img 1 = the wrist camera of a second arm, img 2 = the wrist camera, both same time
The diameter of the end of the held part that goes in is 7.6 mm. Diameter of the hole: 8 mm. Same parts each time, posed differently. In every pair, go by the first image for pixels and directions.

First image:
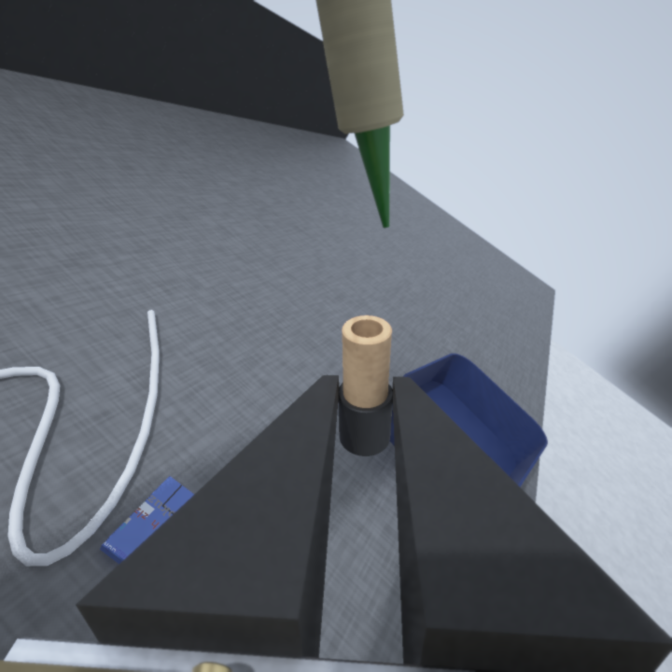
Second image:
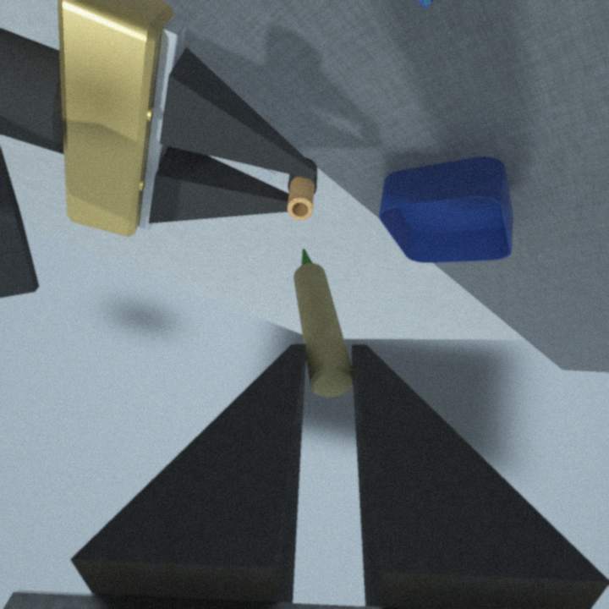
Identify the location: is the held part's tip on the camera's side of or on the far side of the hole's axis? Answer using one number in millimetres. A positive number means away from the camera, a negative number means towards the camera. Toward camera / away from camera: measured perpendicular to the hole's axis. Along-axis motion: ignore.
+4.7

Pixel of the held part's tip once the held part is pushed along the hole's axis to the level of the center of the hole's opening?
(382, 318)

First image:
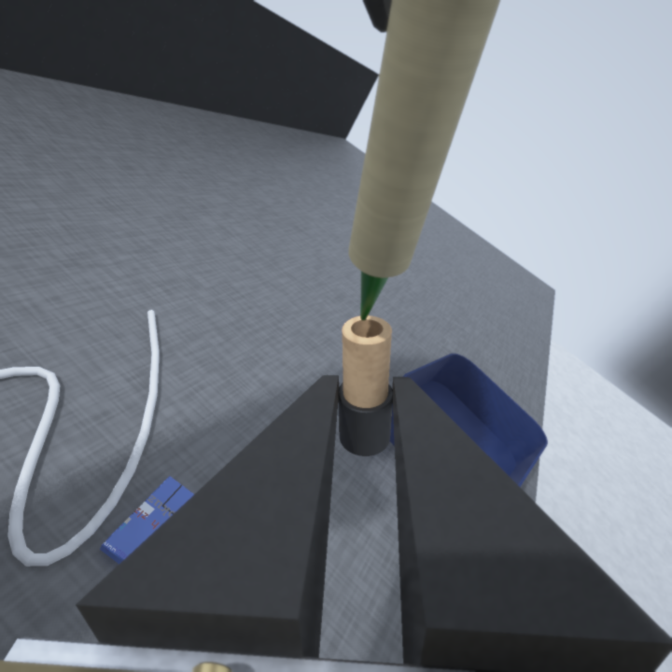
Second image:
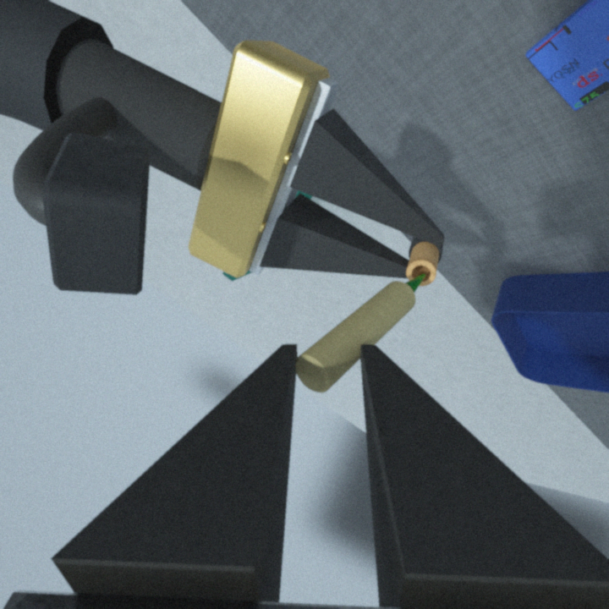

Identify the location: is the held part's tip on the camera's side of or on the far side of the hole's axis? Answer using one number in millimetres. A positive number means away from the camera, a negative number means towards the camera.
+0.9

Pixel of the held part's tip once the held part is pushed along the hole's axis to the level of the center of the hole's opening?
(363, 326)

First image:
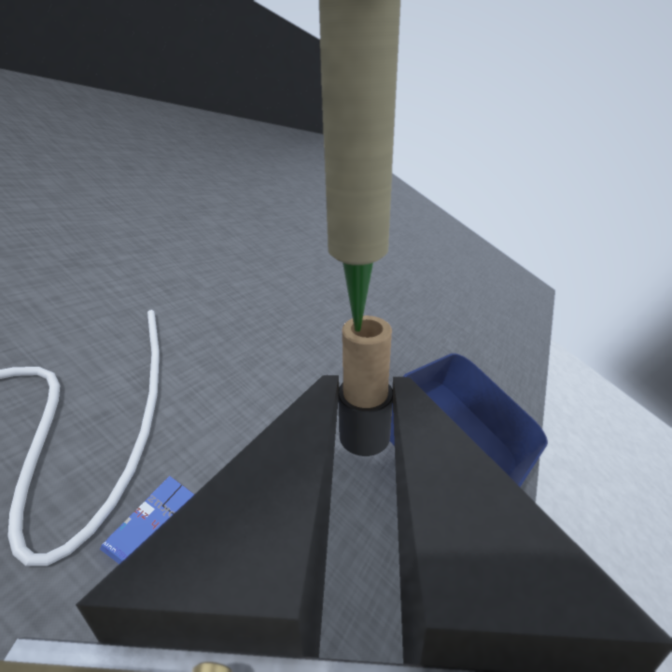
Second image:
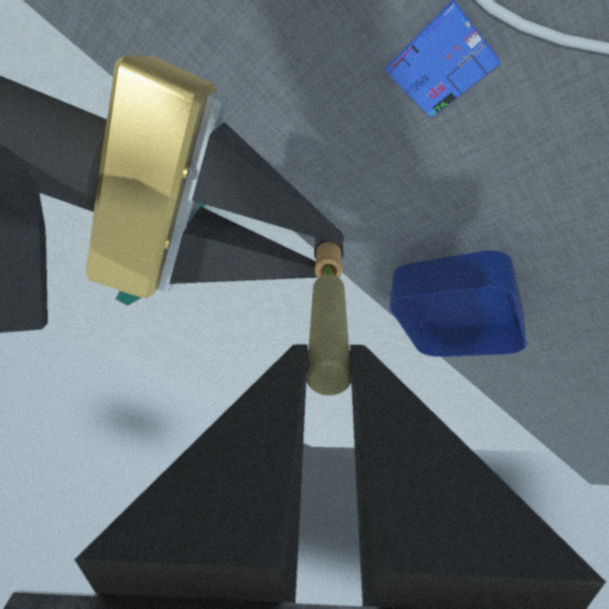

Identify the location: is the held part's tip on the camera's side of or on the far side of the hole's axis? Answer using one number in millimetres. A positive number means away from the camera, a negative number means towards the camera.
-1.1

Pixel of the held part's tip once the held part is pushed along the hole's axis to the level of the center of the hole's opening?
(357, 330)

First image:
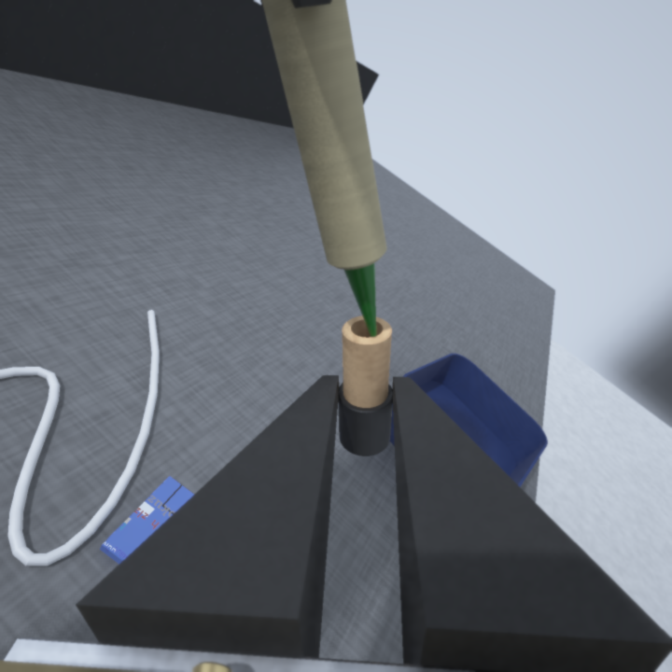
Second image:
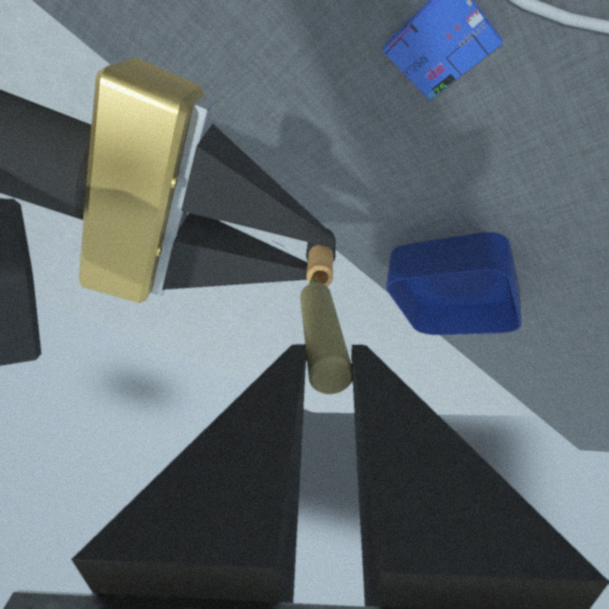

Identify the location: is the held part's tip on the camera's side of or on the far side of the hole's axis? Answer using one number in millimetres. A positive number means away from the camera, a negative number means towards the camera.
-3.4

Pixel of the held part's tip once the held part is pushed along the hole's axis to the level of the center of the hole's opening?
(373, 336)
